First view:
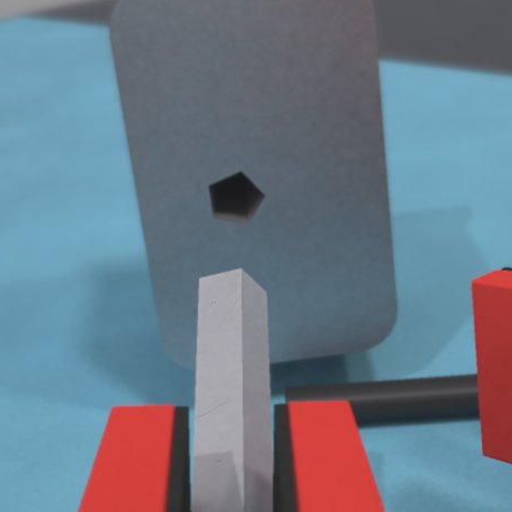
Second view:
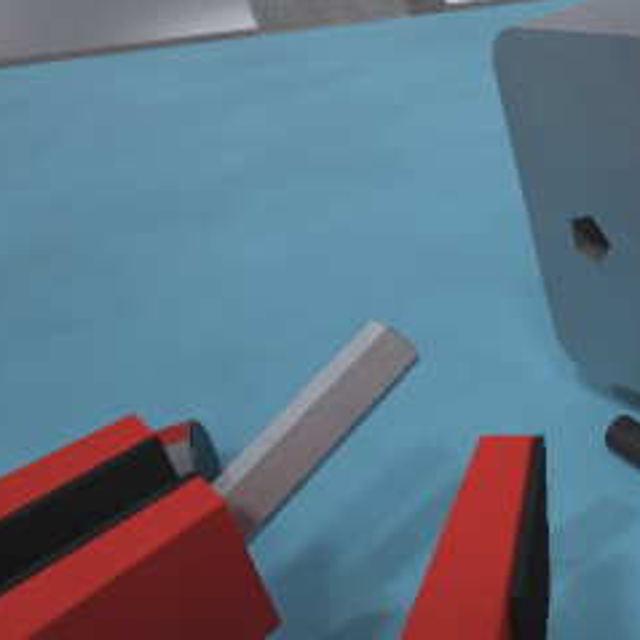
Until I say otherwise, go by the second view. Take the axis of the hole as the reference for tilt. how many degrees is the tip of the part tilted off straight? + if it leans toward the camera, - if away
+14°

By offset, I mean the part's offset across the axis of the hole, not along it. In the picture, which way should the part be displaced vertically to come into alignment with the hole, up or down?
Down

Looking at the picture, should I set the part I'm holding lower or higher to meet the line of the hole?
lower

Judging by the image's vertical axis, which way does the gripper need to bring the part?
Down

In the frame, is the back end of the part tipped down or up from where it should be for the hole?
down
